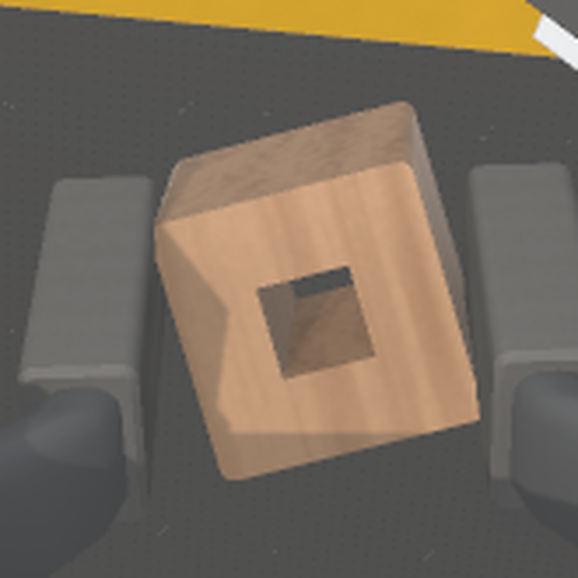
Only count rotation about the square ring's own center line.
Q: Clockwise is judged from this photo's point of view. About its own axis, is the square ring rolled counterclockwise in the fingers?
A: Yes
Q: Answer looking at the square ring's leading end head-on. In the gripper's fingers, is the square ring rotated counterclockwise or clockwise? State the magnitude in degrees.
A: 15.1 degrees clockwise
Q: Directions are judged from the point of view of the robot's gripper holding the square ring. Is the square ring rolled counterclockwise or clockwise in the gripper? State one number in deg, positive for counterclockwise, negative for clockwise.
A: 15.1
